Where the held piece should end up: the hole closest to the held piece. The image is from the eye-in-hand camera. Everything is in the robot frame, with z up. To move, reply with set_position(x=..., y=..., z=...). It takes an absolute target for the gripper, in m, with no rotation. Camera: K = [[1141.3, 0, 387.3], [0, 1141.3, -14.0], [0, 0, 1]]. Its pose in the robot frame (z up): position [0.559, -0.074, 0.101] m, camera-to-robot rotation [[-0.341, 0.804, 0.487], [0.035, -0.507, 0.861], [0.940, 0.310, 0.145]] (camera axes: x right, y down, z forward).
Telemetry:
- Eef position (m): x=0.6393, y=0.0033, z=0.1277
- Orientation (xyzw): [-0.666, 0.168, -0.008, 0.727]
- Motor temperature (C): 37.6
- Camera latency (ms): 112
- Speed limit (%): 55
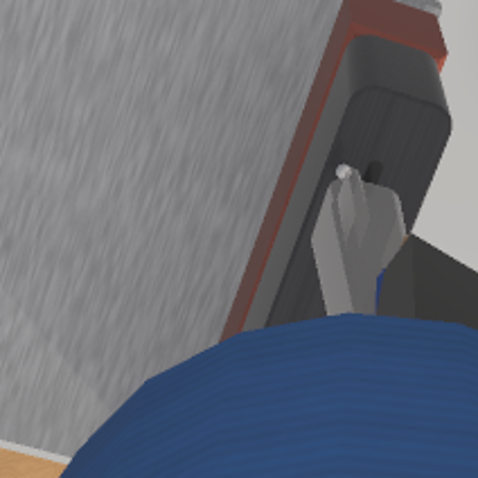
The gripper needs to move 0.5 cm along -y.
set_position(x=0.6393, y=-0.0017, z=0.1277)
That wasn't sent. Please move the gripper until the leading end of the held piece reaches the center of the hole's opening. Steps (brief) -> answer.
Now at x=0.6393, y=0.0033, z=0.1277
Move by x=-0.0010, y=0.0016, z=0.0027
x: 0.6393 - 0.0010 = 0.6383
y: 0.0033 + 0.0016 = 0.0049
z: 0.1277 + 0.0027 = 0.1304
So: set_position(x=0.6383, y=0.0049, z=0.1304)
